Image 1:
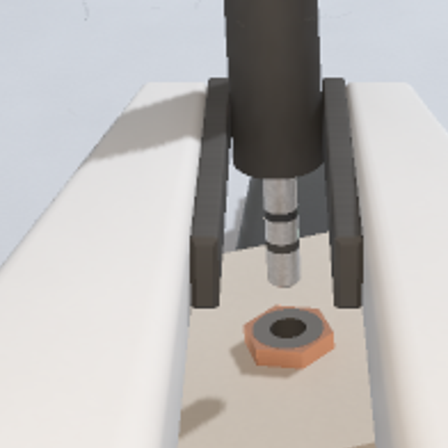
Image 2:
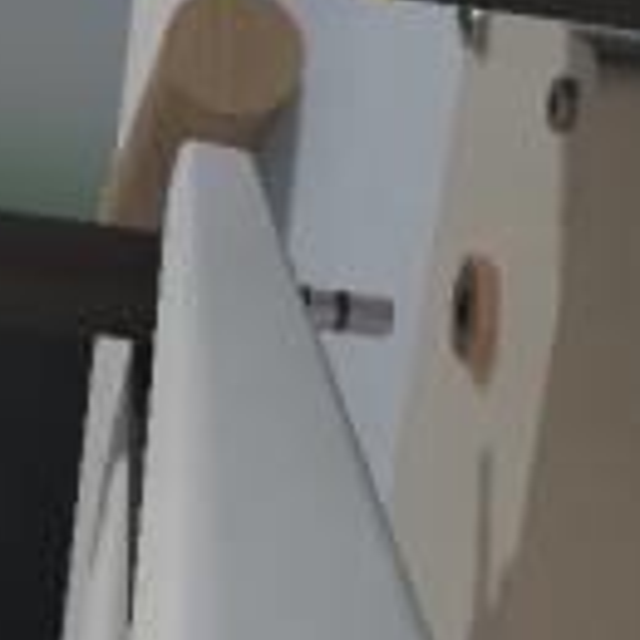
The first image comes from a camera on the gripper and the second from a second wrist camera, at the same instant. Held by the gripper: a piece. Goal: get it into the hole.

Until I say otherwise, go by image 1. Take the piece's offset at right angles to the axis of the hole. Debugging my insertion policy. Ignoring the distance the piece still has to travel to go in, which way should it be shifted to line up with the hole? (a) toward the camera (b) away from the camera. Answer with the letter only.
b
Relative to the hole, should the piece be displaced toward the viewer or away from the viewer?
Away from the viewer
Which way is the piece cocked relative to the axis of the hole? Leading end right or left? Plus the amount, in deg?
Left, 0.8 degrees
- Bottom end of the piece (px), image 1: [284, 282]
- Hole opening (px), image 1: [288, 328]
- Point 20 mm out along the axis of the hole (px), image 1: [277, 156]
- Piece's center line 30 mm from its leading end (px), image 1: [271, 11]
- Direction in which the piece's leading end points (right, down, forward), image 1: [0.05, 0.97, 0.23]
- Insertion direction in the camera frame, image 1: [0.06, 0.97, 0.23]
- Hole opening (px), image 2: [464, 309]
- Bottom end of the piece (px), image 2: [391, 318]
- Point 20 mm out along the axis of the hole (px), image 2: [243, 281]
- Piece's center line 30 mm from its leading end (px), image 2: [52, 272]
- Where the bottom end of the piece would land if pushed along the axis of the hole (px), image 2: [469, 328]
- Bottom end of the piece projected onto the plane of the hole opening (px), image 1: [288, 342]
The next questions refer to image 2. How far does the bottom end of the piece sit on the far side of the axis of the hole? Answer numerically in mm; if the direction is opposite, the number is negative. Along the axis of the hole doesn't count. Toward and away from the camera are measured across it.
-2.2
